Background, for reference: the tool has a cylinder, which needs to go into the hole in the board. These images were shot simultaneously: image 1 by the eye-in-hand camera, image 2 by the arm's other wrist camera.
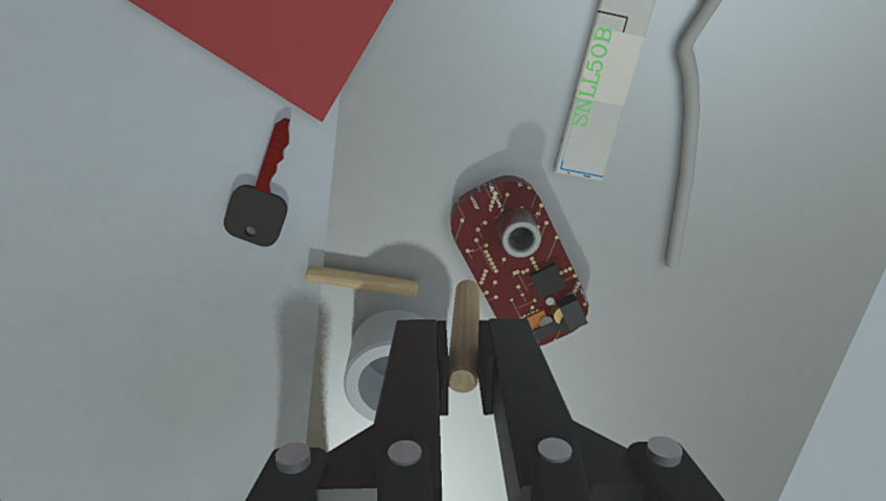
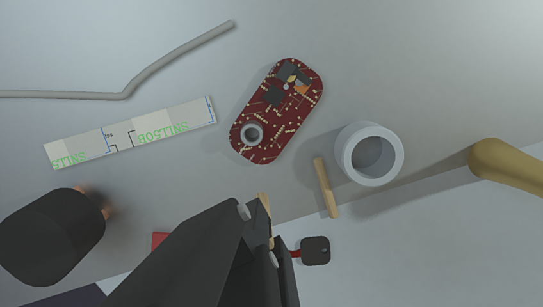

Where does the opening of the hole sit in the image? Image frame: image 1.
(521, 239)
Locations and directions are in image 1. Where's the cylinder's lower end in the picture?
(467, 289)
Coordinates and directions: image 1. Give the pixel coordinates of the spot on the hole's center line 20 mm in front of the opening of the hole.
(531, 263)
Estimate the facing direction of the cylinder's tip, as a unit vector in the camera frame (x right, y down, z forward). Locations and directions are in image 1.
[0.06, -0.37, 0.93]
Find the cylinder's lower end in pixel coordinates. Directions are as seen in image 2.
(261, 197)
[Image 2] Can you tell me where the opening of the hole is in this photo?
(251, 135)
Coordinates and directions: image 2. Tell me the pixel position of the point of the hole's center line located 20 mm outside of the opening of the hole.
(250, 141)
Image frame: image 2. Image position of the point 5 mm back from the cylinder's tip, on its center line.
(261, 202)
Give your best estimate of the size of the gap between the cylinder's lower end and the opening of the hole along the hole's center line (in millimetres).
47 mm
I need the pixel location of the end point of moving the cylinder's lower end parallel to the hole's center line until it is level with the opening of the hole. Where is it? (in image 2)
(261, 170)
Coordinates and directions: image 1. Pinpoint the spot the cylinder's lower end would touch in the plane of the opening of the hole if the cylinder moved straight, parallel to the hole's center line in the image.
(458, 227)
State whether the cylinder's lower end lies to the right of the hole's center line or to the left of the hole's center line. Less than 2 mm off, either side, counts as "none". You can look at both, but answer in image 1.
Left
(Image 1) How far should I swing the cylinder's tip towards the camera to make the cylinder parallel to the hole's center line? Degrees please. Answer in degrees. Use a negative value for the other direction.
1.4
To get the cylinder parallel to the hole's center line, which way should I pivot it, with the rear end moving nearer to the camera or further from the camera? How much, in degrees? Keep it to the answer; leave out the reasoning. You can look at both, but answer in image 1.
Further, 1.4°
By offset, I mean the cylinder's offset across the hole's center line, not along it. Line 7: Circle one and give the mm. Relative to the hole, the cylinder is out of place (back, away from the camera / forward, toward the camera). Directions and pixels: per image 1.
Forward, toward the camera, 10 mm
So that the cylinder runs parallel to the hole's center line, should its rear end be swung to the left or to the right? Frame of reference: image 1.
Right
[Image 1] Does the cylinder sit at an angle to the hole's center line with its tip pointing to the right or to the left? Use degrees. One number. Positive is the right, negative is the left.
4.8
